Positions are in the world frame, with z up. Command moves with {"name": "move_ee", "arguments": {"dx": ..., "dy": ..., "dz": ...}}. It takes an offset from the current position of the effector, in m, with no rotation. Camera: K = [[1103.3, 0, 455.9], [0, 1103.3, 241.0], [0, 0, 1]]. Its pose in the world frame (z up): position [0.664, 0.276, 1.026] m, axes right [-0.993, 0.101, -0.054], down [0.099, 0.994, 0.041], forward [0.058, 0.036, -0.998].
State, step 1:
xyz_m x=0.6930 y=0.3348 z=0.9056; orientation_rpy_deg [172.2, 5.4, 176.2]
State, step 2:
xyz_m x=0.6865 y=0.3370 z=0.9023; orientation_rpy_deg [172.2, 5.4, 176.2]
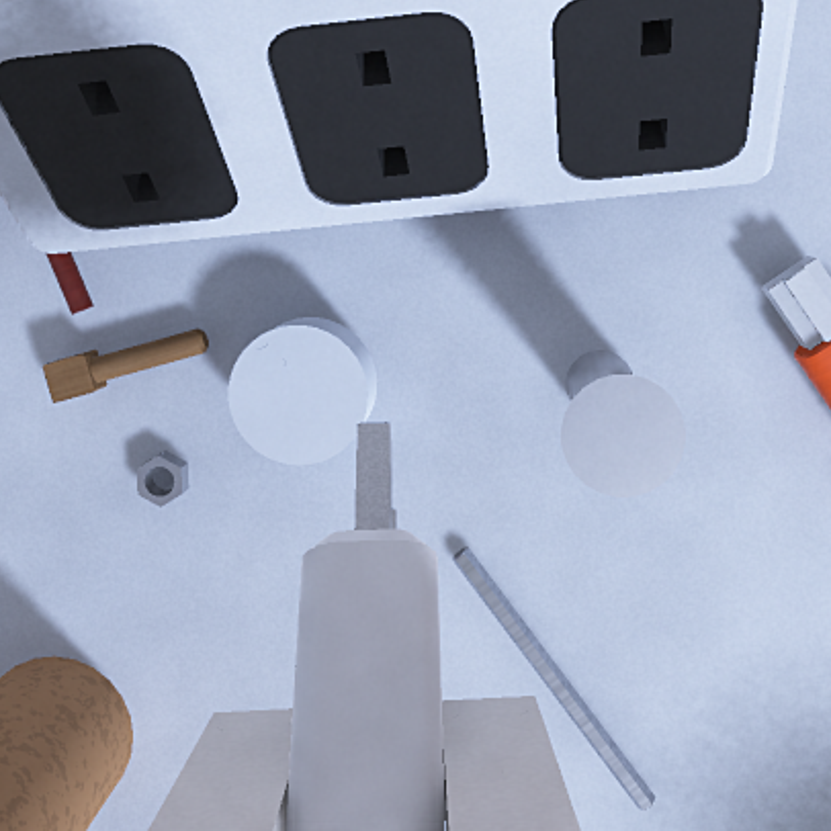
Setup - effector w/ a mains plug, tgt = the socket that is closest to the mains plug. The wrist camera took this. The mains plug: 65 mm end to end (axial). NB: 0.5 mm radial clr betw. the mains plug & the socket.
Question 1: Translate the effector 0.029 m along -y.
{"name": "move_ee", "arguments": {"dx": 0.0000, "dy": -0.0290, "dz": 0.0000}}
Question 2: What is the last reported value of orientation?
[172.2, 5.4, 176.2]
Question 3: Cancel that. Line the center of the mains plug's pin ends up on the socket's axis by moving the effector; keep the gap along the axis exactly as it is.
{"name": "move_ee", "arguments": {"dx": 0.0000, "dy": 0.0006, "dz": -0.0007}}
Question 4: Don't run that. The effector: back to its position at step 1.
{"name": "move_ee", "arguments": {"dx": 0.0065, "dy": -0.0022, "dz": 0.0033}}
